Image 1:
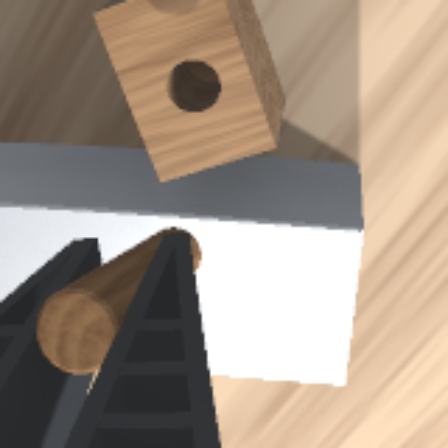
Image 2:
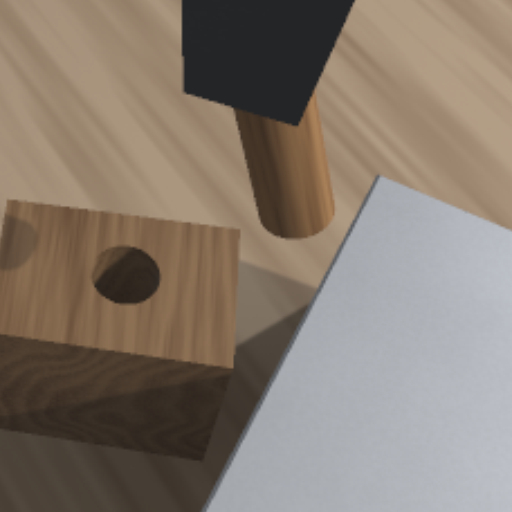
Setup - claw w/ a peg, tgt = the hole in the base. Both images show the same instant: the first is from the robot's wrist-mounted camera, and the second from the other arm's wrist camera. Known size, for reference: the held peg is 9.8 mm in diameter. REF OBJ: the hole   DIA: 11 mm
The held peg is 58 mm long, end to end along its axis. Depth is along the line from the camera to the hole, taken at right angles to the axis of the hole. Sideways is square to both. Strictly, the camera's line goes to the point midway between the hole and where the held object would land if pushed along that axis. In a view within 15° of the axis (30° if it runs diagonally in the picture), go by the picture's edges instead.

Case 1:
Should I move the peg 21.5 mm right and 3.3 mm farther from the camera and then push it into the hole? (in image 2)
No. That move goes the wrong way. Tilt the peg's back end 19° right and 3° closer to the camera, pivoting on its tip. Move the peg 21.5 mm left and 3.3 mm farther from the camera. Then push it straight in.
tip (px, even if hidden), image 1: [174, 254]
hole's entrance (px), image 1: [193, 86]
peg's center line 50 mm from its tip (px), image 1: [95, 316]
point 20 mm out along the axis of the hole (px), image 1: [175, 117]
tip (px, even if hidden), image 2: [297, 213]
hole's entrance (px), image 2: [125, 274]
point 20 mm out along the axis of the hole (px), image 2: [136, 202]
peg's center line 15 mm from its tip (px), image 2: [281, 136]
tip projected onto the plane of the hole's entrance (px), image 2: [257, 327]
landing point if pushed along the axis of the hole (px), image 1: [199, 186]
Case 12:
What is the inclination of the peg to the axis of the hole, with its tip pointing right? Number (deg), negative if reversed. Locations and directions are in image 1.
+8
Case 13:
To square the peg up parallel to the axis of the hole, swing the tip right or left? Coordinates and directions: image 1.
left
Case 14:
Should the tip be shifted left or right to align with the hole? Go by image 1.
left
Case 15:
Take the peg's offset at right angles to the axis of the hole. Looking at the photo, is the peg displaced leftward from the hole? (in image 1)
No
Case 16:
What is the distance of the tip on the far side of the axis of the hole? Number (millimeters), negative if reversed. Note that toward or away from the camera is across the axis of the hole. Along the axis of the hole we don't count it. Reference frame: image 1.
+19.4
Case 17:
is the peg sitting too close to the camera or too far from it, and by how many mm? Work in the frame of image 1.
too far from the camera, 19.4 mm
